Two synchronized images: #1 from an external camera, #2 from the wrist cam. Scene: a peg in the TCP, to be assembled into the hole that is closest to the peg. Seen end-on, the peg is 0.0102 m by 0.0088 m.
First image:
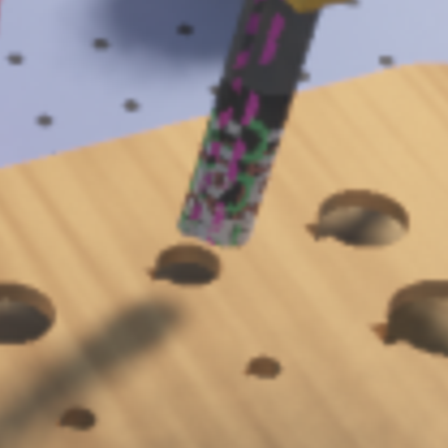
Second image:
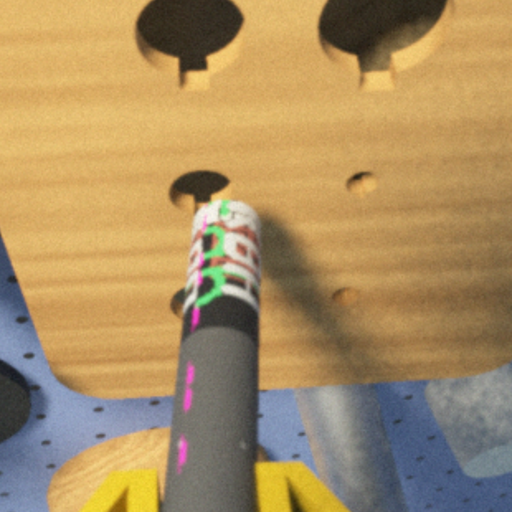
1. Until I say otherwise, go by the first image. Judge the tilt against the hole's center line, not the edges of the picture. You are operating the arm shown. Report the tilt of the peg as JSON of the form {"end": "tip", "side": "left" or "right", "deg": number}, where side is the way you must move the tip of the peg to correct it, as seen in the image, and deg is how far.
{"end": "tip", "side": "right", "deg": 9}

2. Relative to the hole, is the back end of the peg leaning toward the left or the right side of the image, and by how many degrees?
Toward the right side, 9 degrees

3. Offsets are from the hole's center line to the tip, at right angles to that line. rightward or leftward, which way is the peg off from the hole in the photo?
rightward

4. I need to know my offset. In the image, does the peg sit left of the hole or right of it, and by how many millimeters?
Right of it, 3 mm

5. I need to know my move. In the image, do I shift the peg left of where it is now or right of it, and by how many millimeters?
Left of it, 3 mm

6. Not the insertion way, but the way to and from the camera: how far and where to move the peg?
2 mm farther from the camera

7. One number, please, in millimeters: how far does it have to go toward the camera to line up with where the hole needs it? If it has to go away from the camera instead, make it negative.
-2 mm

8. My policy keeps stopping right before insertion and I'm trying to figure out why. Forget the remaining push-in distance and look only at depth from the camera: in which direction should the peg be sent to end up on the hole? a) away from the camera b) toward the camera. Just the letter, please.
a

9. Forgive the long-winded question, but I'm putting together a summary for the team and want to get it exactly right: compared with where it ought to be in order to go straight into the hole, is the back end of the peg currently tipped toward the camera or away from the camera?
Away

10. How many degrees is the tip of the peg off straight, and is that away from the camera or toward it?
11°, toward the camera
